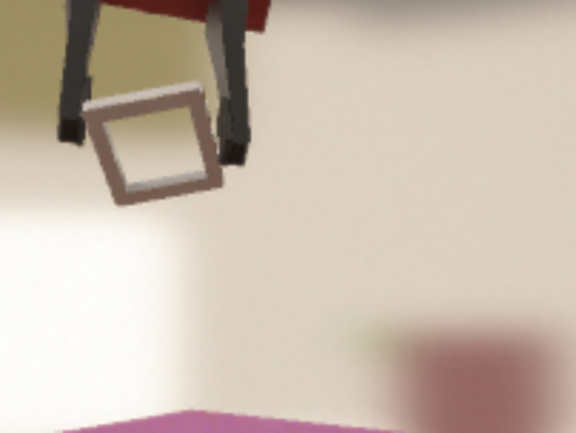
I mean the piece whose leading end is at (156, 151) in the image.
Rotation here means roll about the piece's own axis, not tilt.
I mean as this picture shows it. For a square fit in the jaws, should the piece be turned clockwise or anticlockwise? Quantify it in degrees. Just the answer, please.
clockwise, 22°
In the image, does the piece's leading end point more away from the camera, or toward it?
toward
